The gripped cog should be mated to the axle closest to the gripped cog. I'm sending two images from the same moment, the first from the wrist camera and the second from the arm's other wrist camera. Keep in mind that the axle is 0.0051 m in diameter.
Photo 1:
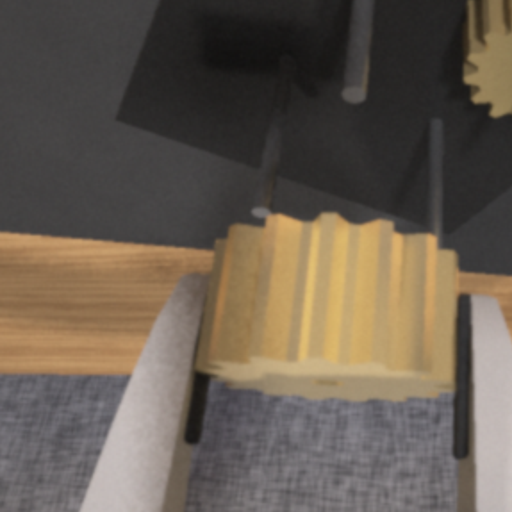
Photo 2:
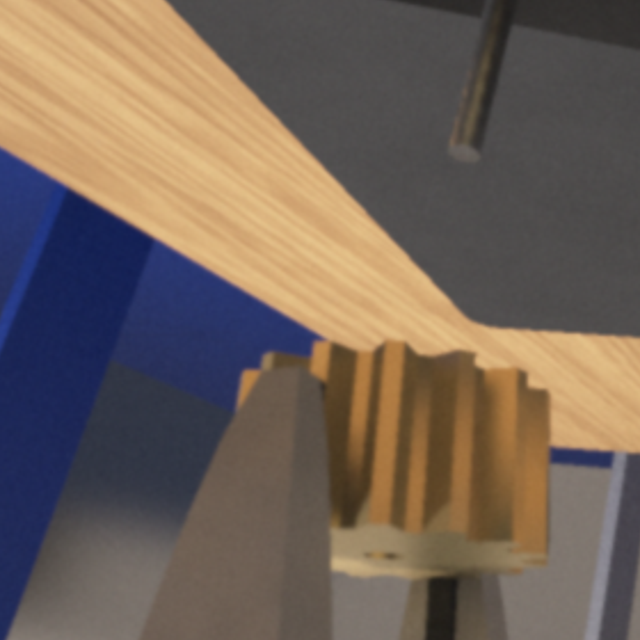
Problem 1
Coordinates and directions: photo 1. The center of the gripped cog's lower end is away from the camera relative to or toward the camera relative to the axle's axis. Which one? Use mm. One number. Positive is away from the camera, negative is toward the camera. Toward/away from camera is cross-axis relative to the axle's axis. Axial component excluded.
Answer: -0.7
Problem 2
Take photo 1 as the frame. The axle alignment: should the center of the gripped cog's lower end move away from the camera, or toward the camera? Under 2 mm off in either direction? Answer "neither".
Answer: neither
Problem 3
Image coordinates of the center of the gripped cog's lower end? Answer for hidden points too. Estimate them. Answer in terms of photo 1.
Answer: [339, 259]
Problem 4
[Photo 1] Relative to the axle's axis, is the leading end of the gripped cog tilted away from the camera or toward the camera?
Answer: Toward
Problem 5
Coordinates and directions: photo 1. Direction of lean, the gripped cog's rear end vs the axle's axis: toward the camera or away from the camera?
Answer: Away
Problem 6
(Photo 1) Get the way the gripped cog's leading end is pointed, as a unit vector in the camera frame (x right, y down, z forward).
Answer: [0.04, -0.91, 0.41]
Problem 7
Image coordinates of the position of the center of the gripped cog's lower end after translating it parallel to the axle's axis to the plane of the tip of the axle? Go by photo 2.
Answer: [459, 152]
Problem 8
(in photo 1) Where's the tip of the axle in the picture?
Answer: [354, 95]
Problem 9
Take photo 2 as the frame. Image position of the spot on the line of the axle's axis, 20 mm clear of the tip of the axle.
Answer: [435, 269]
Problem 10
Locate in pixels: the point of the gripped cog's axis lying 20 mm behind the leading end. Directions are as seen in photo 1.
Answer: [328, 372]
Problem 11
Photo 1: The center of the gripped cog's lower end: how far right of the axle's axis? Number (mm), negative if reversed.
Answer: 0.3
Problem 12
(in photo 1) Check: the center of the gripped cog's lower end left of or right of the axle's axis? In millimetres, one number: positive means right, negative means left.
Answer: 0.3
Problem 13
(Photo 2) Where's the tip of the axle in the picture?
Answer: [464, 153]
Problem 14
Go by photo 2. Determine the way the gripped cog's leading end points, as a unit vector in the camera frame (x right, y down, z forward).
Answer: [0.04, -0.91, 0.41]
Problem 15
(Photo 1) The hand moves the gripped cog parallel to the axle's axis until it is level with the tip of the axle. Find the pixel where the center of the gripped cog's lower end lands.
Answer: [355, 93]
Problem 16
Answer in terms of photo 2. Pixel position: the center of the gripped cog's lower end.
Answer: [398, 398]
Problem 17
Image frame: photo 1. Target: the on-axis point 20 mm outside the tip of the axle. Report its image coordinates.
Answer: [346, 170]
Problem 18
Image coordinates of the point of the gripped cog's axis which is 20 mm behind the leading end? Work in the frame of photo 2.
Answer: [386, 542]
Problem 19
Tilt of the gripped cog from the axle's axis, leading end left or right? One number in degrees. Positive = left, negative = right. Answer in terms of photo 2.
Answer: 9
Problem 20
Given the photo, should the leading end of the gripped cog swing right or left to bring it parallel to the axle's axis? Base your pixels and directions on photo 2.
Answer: Right
